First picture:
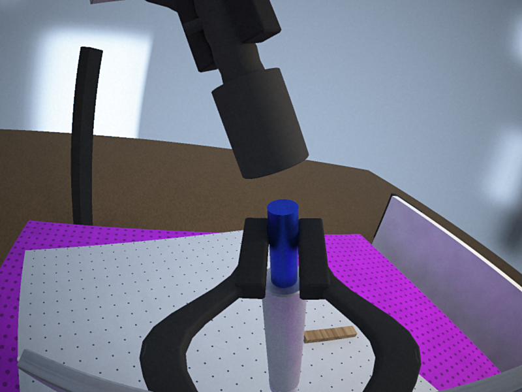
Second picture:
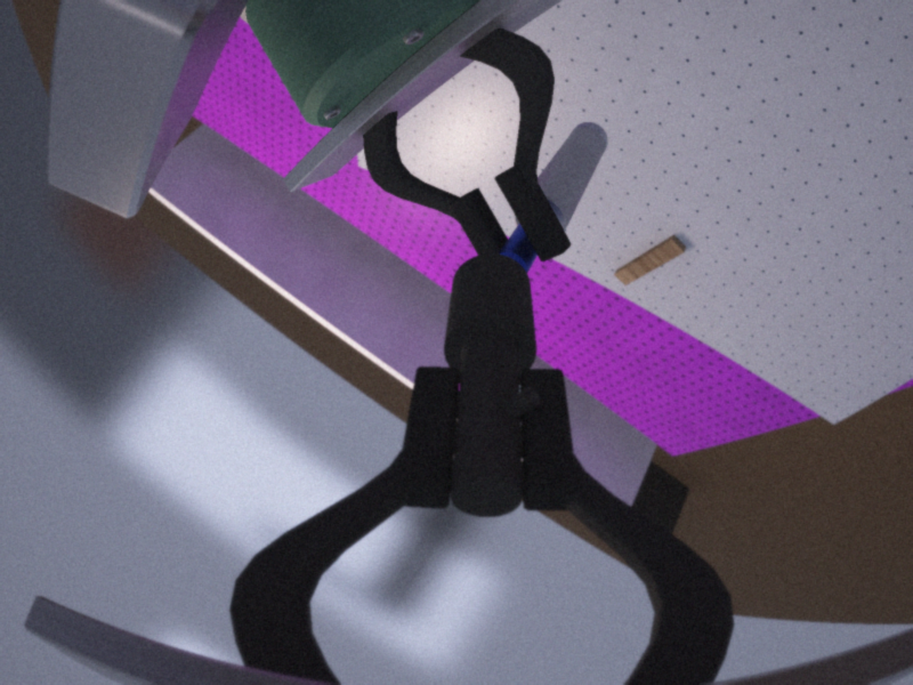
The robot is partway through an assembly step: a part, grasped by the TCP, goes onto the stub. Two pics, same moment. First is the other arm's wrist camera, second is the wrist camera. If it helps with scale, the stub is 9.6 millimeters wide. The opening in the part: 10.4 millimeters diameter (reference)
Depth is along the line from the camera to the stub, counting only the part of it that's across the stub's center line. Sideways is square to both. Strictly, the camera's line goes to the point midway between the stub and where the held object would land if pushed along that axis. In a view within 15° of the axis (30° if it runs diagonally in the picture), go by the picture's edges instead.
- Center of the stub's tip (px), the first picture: (282, 206)
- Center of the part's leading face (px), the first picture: (275, 165)
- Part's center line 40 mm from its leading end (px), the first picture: (226, 29)
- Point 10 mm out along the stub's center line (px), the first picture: (281, 176)
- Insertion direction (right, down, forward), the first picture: [0.06, 0.88, 0.46]
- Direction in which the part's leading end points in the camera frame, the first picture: [0.33, 0.91, 0.26]
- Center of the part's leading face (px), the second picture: (491, 287)
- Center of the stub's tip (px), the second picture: (510, 267)
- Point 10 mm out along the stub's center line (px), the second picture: (497, 287)
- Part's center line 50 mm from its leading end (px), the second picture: (487, 449)
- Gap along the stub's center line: 14.3 mm
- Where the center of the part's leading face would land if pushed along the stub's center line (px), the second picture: (509, 258)
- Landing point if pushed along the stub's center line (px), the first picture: (277, 211)
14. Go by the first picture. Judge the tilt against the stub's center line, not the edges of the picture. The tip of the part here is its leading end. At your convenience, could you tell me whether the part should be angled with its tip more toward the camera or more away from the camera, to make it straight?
Away
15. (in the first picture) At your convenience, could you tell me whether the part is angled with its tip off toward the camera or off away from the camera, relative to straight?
Toward
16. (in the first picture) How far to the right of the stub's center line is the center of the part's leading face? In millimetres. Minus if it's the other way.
-1.6
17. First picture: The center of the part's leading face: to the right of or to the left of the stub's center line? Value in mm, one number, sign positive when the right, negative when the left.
-1.6
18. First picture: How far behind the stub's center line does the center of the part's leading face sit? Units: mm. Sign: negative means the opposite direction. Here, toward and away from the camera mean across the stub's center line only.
-2.4
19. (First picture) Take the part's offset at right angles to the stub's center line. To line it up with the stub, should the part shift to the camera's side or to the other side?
the other side
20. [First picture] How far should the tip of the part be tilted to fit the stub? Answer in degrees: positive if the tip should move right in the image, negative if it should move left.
-17°
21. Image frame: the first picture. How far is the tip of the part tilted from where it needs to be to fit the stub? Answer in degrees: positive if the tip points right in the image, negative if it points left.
+17°
